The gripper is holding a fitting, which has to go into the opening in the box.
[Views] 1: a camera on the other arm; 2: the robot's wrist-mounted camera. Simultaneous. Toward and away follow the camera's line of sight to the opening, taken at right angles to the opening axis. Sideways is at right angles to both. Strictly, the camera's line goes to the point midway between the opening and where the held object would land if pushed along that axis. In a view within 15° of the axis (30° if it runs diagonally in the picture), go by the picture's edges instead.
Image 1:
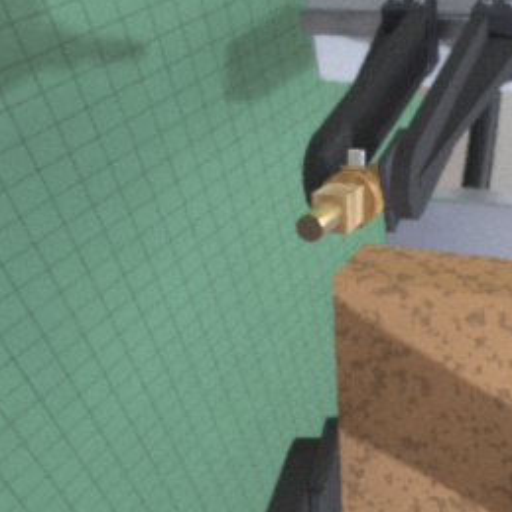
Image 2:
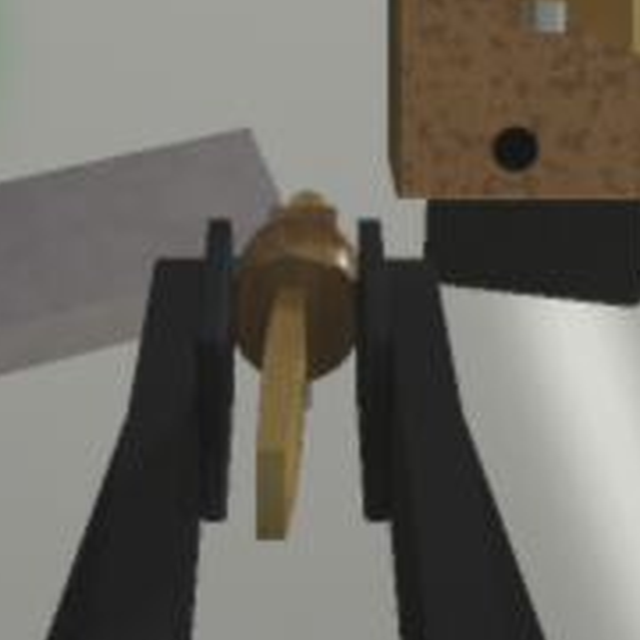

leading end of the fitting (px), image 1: (309, 228)
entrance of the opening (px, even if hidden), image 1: (441, 282)
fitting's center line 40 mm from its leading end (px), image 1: (368, 186)
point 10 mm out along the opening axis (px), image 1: (452, 261)
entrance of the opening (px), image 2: (515, 149)
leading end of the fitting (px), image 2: (308, 212)
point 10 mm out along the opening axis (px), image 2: (531, 178)
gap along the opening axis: 0.6 mm
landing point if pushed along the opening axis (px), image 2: (307, 210)
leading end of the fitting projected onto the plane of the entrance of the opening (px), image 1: (308, 229)
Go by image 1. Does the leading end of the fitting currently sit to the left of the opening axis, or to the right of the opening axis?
left
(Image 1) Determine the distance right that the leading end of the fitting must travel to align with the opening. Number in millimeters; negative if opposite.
25.7
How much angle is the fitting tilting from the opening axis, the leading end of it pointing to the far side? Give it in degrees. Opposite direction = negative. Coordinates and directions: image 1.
-6
